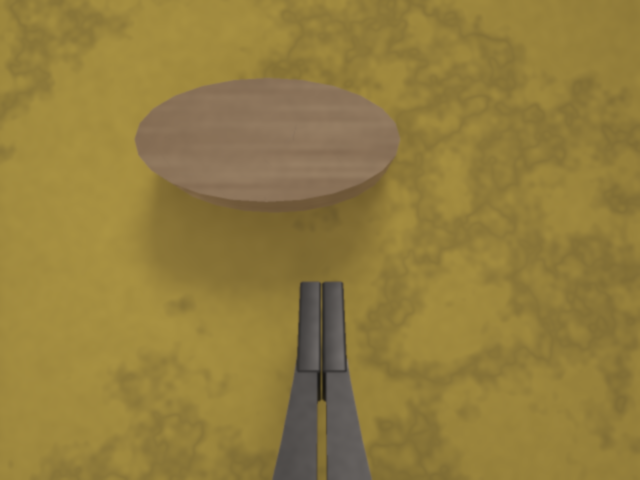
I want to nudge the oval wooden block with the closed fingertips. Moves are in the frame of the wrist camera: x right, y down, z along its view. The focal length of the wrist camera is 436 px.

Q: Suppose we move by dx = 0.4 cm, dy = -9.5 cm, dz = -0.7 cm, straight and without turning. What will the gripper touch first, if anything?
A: The oval wooden block
